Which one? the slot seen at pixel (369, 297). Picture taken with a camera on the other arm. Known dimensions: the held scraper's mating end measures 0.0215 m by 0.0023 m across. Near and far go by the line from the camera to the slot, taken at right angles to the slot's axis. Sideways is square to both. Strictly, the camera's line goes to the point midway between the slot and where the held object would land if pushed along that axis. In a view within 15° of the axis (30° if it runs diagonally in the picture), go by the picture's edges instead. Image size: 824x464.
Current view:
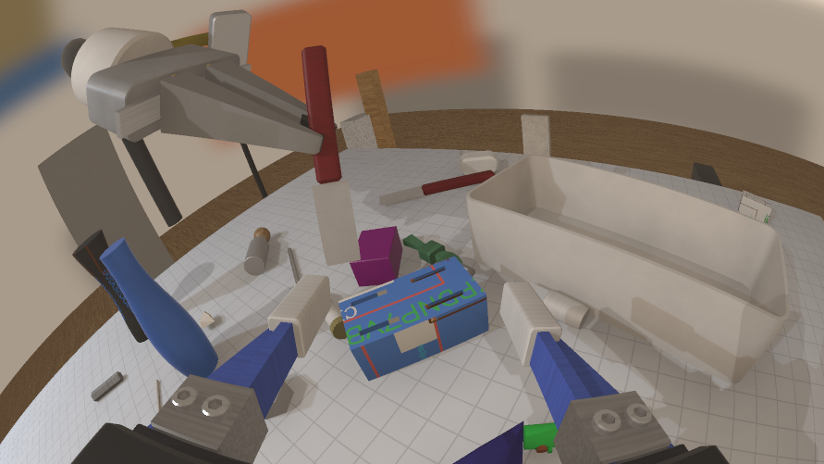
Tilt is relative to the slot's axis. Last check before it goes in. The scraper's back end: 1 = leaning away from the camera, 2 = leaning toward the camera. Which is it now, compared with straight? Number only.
1
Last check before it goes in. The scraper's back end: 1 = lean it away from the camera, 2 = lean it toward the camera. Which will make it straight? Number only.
2
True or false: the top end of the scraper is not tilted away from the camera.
False
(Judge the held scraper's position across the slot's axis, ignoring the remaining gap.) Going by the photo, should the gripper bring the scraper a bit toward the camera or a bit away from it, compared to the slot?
A bit toward the camera, 19.7 mm.
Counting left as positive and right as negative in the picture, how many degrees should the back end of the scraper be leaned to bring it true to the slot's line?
11°
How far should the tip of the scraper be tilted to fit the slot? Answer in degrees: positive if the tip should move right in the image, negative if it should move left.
+11°
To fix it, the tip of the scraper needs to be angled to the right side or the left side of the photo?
It needs to be angled to the right side.
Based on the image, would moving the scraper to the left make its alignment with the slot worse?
Yes
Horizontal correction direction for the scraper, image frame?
right
